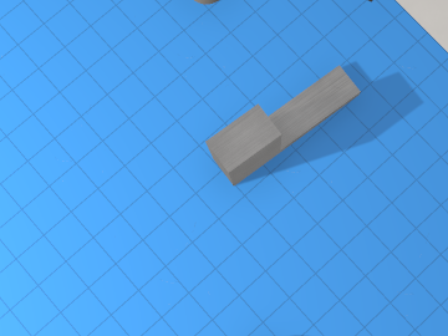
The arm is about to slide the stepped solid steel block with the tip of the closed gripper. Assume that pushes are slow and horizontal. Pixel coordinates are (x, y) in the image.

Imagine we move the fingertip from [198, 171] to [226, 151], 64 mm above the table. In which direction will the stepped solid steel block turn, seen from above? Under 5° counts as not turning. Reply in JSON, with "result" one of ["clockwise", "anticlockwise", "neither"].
{"result": "neither"}
